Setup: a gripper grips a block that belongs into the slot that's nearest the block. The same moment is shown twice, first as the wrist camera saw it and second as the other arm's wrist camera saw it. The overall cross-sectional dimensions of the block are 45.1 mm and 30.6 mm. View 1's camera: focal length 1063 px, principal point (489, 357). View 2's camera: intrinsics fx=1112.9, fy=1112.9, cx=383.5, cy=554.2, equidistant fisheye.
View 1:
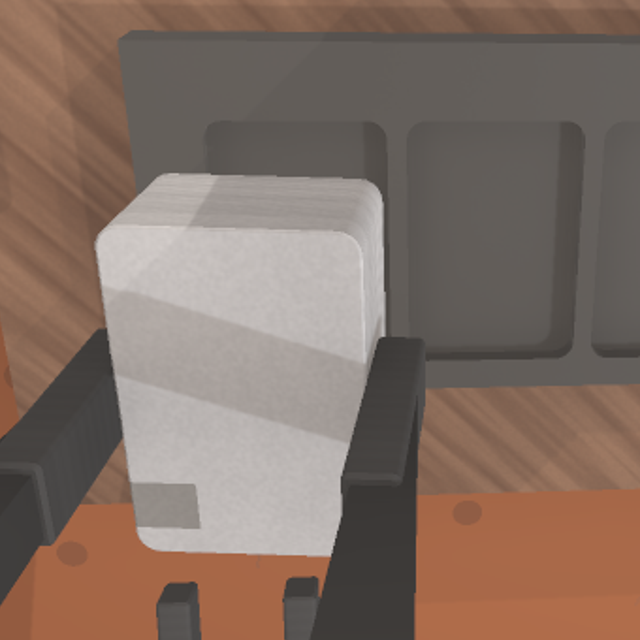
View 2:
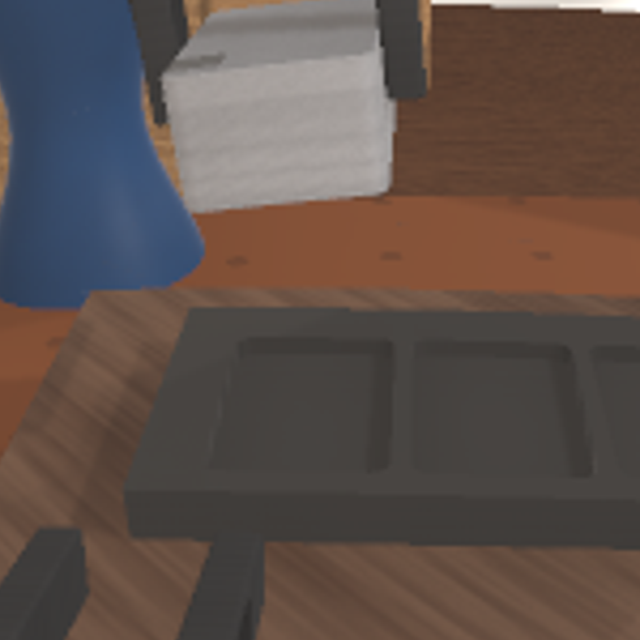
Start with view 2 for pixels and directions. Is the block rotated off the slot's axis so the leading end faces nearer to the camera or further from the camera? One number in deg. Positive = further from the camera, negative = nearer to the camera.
0
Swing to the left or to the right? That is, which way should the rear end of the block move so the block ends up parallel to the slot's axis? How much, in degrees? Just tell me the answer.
6° right
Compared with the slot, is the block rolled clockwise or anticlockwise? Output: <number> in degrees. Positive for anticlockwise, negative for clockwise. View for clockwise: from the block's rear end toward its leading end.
0
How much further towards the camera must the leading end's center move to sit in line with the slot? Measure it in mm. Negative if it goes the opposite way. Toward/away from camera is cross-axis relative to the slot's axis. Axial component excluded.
+3.6
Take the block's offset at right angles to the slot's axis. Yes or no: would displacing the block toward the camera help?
Yes
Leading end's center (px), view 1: (276, 332)
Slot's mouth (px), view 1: (301, 248)
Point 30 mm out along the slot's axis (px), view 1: (287, 313)
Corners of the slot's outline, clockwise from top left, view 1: (200, 120), (386, 121), (391, 361), (223, 364)
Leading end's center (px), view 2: (299, 153)
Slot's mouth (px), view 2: (306, 398)
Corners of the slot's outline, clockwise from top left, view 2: (237, 337), (395, 339), (390, 472), (200, 470)
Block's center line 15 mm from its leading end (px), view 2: (287, 66)
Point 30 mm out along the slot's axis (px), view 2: (300, 246)
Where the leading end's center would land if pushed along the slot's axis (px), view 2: (307, 387)
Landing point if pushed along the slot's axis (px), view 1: (300, 228)
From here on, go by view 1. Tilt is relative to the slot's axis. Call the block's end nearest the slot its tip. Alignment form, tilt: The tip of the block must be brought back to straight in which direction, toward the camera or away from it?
The tip must be brought back 2° away from the camera.
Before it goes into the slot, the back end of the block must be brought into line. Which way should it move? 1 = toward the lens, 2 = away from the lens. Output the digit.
1
